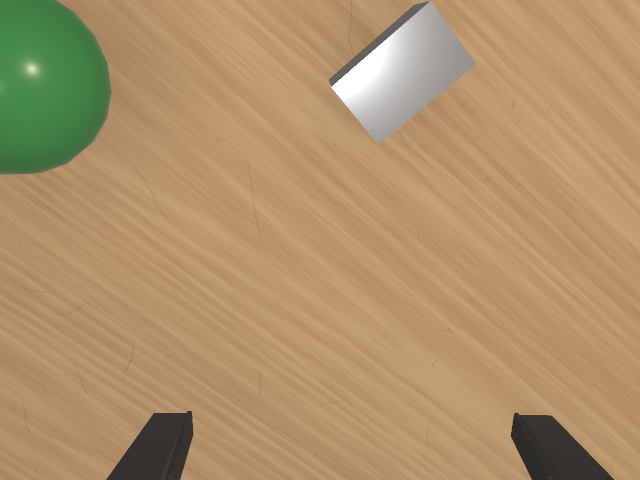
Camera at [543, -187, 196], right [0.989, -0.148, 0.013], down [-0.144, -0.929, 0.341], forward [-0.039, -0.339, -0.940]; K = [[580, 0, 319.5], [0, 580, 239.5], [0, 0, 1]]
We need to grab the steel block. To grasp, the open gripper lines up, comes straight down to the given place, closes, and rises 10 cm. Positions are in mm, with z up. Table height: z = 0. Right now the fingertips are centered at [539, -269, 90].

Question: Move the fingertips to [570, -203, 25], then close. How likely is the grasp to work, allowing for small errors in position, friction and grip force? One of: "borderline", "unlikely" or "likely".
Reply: borderline

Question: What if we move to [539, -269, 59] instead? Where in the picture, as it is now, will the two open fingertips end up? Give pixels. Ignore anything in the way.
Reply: [215, 347] and [474, 349]
